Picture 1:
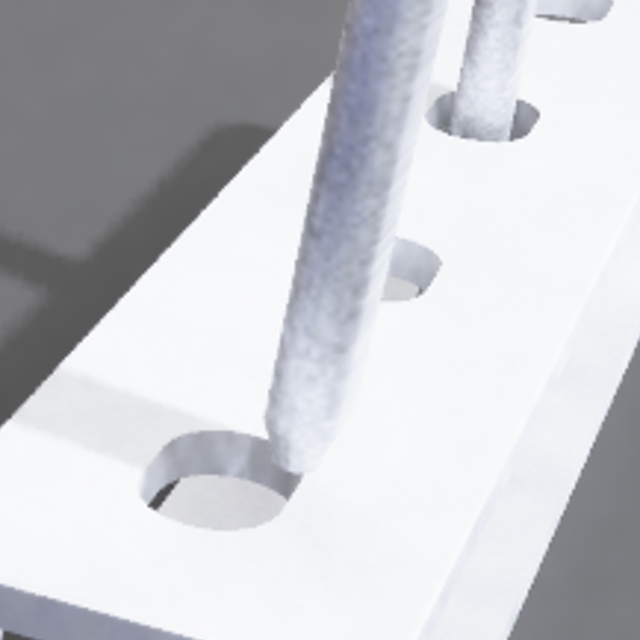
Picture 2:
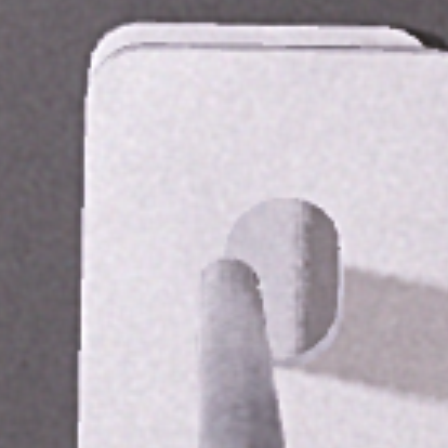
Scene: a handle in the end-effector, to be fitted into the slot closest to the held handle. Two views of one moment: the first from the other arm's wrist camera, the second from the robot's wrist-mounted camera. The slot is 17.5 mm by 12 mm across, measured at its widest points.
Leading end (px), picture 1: [300, 455]
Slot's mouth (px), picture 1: [221, 478]
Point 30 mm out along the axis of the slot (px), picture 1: [272, 129]
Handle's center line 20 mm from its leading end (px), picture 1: [351, 223]
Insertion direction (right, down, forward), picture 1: [-0.05, 0.84, 0.54]
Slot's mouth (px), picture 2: [283, 283]
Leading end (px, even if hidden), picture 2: [226, 305]
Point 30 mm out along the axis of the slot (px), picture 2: [313, 350]
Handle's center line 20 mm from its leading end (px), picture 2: [231, 360]
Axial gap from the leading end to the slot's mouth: 3 mm
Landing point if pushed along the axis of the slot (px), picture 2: [224, 299]
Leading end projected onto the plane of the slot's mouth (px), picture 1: [295, 486]
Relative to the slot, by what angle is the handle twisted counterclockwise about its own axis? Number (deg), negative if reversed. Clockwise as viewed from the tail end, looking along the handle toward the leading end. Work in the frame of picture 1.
0
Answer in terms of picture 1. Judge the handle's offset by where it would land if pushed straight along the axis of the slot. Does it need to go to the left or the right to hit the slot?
left
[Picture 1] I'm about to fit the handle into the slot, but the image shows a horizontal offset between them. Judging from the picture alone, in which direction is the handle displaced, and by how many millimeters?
Right, 6 mm.
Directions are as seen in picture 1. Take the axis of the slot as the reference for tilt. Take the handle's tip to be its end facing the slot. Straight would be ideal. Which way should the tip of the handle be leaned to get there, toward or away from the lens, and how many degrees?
Away from the lens, 2°
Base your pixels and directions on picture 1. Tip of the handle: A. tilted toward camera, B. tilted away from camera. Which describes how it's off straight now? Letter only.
A
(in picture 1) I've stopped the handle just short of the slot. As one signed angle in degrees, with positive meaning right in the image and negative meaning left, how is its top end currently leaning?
2°
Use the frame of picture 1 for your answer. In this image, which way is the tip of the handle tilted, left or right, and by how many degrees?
Left, 2 degrees
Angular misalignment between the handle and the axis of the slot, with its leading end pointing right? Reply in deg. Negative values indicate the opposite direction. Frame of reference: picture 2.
2
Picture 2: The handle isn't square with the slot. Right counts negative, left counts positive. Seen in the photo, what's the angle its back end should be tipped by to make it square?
-2°
